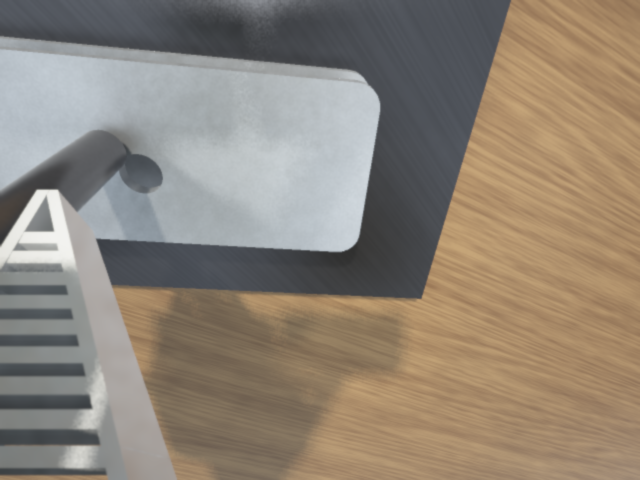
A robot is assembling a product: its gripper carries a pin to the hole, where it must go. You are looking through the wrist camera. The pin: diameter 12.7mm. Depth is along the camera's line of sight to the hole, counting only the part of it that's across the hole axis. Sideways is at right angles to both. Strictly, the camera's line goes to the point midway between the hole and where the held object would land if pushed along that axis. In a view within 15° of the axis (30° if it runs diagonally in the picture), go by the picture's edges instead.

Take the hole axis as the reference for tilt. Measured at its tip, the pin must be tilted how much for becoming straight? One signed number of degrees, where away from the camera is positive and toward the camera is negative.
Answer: -2°

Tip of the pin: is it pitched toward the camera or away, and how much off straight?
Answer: Away, 2°

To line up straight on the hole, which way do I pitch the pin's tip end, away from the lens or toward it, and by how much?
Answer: Toward the lens, 2°

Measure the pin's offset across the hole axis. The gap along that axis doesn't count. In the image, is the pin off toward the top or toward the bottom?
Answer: Top

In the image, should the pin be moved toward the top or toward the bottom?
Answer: Bottom

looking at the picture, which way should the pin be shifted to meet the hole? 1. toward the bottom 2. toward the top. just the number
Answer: 1

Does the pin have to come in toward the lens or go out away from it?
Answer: in

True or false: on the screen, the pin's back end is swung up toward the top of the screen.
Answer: False

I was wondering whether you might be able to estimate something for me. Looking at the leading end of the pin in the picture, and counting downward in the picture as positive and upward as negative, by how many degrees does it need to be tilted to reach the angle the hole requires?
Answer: +2°
